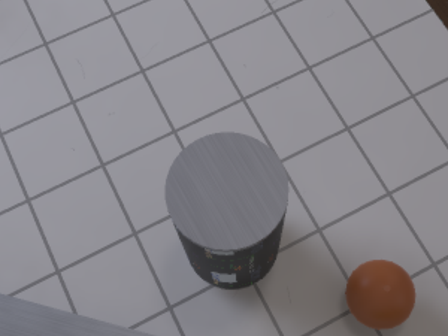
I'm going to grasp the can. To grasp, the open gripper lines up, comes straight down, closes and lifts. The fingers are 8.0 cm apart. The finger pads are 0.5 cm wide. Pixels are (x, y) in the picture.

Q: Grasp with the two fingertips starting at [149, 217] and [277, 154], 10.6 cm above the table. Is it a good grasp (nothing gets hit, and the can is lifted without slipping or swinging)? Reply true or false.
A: true
